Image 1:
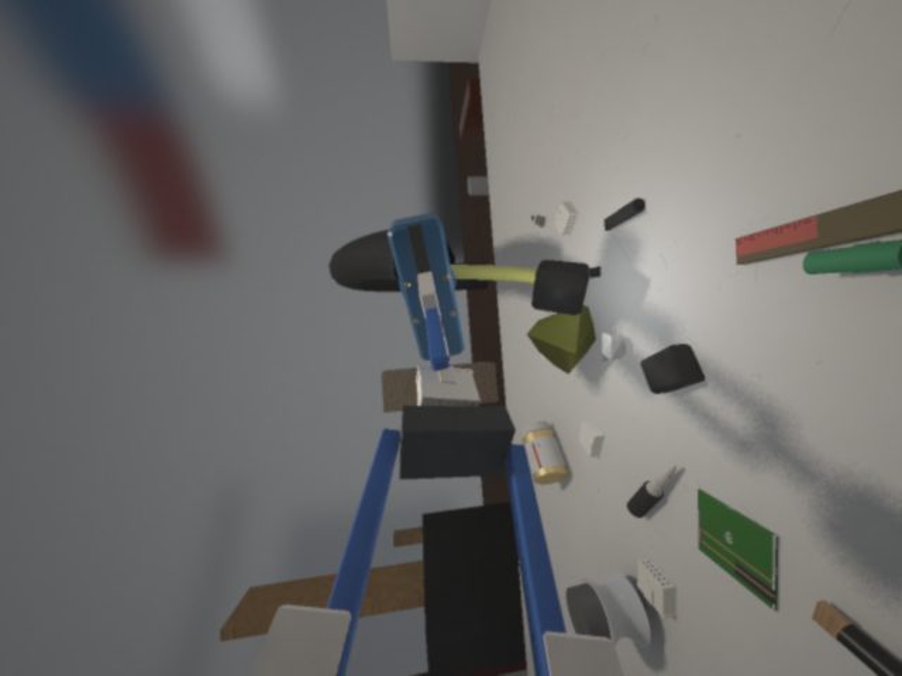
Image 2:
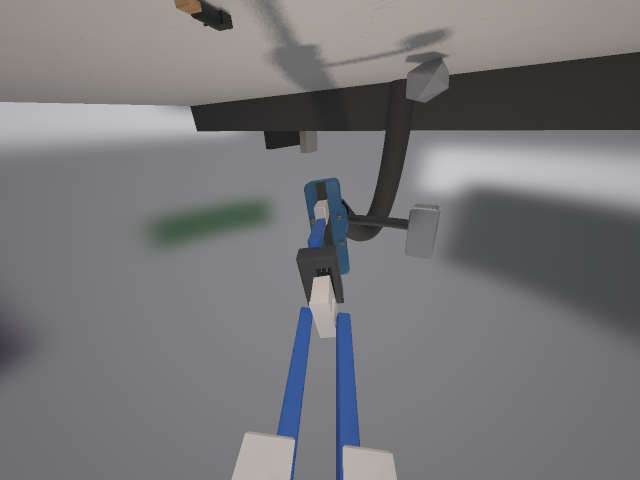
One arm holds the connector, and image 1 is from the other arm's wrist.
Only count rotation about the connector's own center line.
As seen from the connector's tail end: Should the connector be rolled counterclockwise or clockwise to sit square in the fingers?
Clockwise
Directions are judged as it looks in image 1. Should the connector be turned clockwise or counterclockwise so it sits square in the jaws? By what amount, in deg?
20° counterclockwise
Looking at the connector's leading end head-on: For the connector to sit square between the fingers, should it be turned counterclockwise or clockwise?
Counterclockwise
